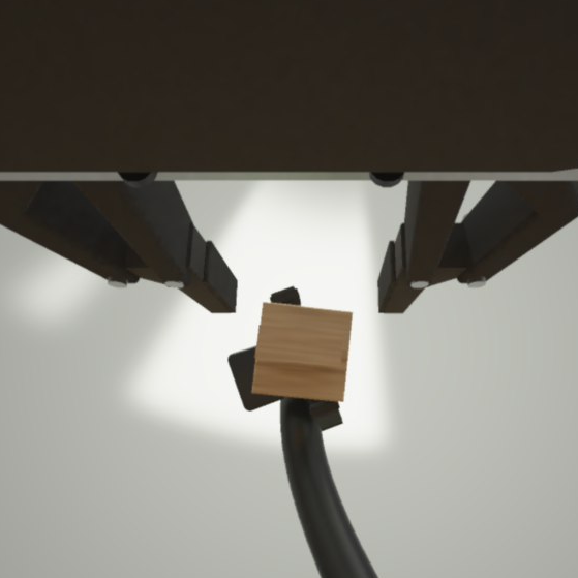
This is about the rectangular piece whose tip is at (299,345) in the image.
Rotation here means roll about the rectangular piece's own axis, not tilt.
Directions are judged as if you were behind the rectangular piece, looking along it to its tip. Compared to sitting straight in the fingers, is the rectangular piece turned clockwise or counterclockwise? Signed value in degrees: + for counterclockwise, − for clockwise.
26
